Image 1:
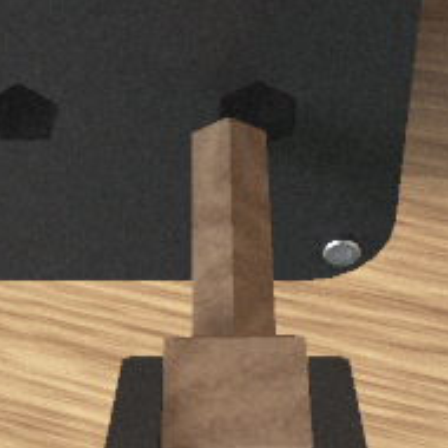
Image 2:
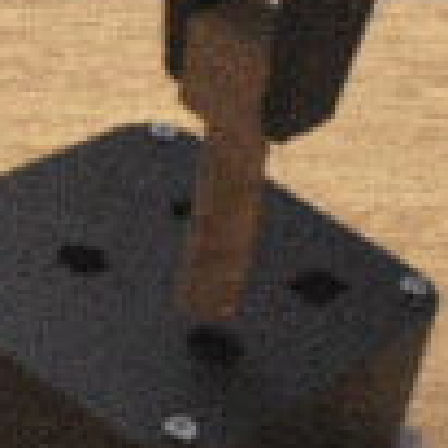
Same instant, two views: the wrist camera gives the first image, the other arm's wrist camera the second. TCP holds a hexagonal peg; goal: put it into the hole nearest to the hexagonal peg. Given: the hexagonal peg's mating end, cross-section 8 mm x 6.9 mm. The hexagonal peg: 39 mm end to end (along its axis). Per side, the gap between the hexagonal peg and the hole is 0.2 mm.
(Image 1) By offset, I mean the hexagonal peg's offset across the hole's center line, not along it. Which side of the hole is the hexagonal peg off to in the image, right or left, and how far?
Left, 3 mm
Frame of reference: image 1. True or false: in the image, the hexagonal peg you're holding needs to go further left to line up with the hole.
False
